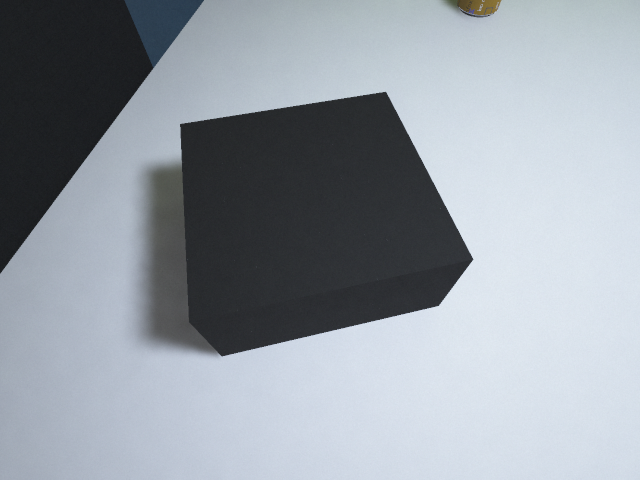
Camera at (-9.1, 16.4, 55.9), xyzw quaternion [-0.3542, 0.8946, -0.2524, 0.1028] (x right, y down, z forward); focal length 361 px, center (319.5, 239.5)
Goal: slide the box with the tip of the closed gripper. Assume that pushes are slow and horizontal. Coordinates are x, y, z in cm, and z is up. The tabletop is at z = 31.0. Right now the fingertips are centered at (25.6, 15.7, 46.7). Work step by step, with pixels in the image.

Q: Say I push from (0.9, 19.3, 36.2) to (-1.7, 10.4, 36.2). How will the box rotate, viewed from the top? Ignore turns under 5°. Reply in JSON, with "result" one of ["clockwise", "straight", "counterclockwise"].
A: Center of mass: (309, 215)
Path: (149, 357) to (300, 278)
Looking along the push, its line passes 4.8 cm right of the center of mass.
Pushing on the right turns it counterclockwise.
Answer: {"result": "counterclockwise"}
